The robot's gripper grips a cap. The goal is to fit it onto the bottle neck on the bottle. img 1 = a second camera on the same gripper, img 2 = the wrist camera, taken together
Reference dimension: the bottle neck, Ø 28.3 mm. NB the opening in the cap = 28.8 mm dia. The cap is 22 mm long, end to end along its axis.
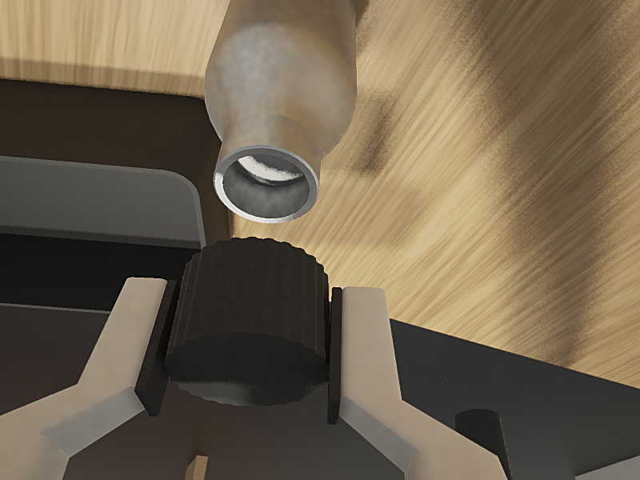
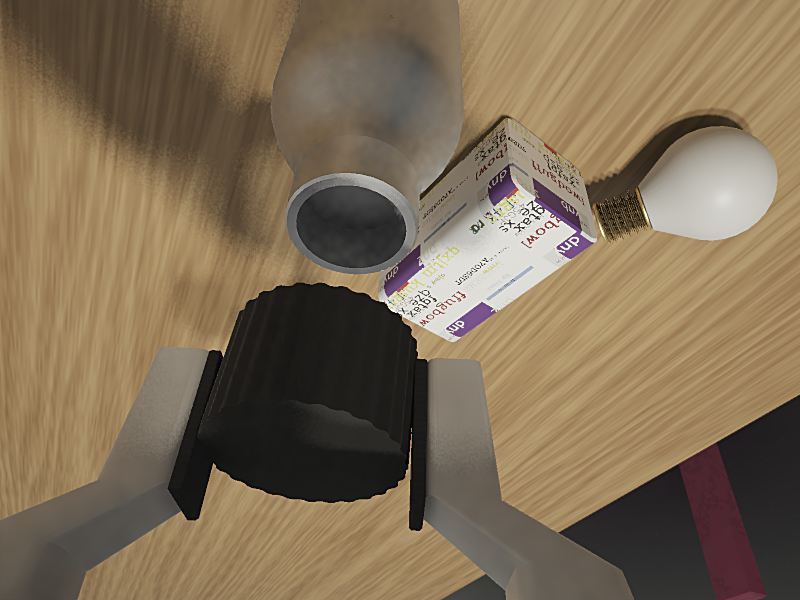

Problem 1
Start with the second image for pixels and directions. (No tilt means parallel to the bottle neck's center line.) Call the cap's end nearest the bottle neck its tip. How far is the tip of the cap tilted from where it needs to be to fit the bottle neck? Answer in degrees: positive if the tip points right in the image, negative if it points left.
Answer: +2°
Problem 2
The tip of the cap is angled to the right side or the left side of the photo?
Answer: It is angled to the right side.
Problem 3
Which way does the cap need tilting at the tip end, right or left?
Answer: Left
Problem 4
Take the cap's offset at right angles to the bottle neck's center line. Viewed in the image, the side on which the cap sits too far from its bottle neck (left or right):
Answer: Left
